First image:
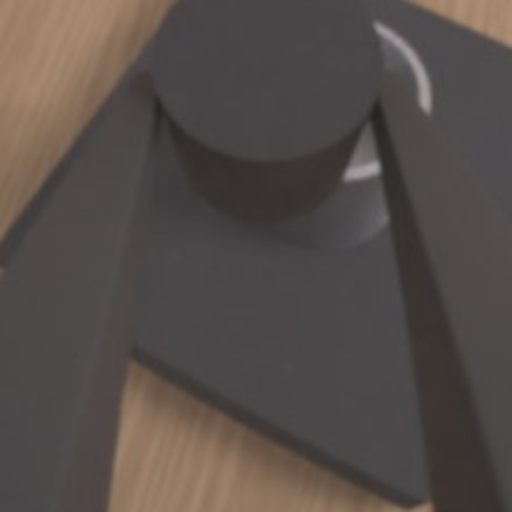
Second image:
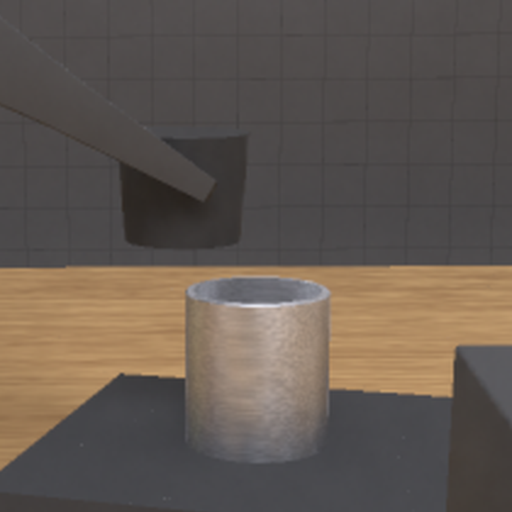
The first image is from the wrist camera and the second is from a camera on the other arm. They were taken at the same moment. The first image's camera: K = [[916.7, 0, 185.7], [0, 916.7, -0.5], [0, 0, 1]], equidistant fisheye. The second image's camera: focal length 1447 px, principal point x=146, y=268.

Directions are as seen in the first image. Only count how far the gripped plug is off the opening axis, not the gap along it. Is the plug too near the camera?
Yes
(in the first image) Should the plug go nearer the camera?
No
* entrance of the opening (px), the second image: x=257, y=290
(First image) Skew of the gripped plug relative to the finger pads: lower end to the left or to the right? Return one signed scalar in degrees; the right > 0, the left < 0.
0
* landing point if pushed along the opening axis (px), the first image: x=264, y=169
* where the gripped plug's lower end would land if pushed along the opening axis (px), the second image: x=182, y=282
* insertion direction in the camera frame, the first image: [0.06, 0.57, 0.82]
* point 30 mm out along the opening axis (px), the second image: x=258, y=156
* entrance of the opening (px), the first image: x=336, y=91
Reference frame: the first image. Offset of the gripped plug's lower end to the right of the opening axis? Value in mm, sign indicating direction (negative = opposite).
-10.4
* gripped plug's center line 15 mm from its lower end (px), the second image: x=182, y=174
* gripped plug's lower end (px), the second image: x=182, y=239
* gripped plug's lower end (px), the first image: x=265, y=141
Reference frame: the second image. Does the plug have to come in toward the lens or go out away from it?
in
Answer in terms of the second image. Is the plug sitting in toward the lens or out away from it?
out
